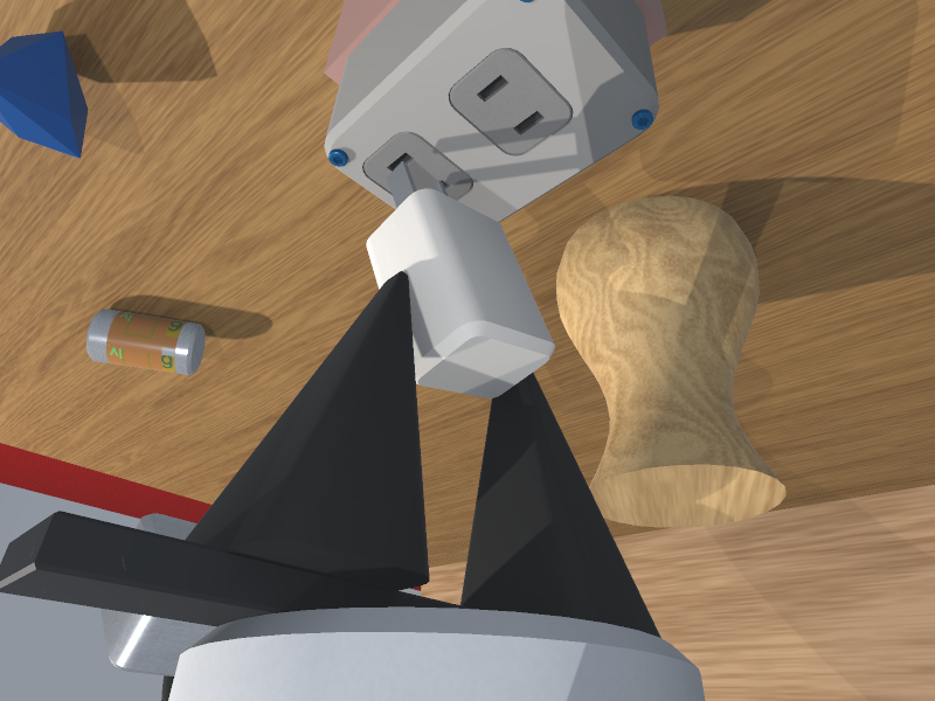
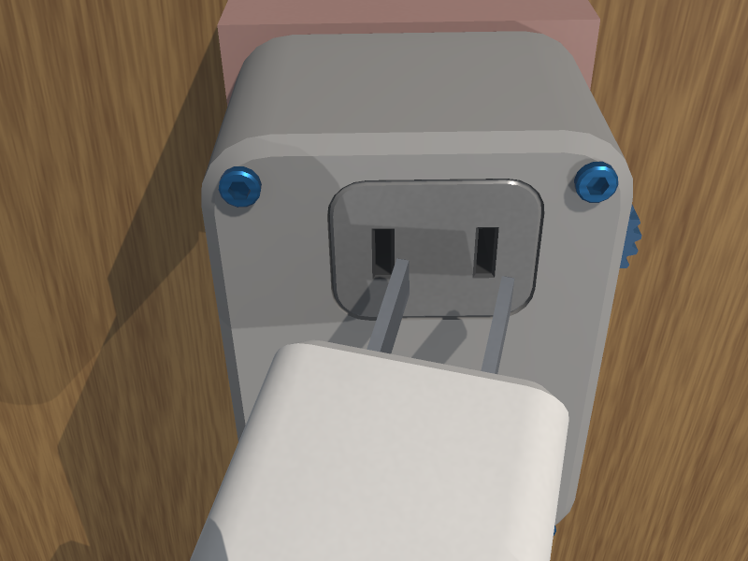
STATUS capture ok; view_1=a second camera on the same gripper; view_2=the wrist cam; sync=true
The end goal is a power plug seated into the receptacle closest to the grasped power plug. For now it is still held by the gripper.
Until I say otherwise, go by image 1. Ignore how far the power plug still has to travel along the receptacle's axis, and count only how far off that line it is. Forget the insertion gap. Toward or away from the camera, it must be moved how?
Away from the camera
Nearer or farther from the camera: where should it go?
farther
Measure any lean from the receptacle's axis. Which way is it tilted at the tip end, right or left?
left
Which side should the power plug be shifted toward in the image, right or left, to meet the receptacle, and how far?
Right, 0.9 mm
